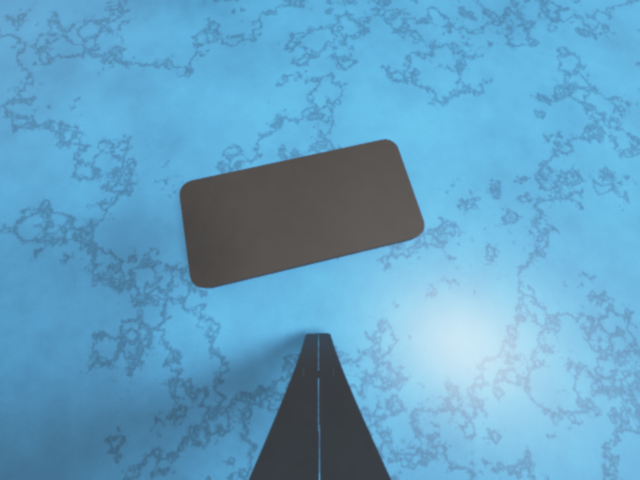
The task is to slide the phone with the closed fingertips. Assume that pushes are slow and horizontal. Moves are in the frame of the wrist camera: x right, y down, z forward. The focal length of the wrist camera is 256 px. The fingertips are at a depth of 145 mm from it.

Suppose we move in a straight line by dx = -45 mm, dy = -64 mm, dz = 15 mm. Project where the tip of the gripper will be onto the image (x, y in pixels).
(245, 223)

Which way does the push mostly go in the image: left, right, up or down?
up

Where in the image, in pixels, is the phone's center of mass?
(301, 210)

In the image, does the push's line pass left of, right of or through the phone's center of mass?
Left of it

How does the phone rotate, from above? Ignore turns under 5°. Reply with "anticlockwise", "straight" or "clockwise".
clockwise
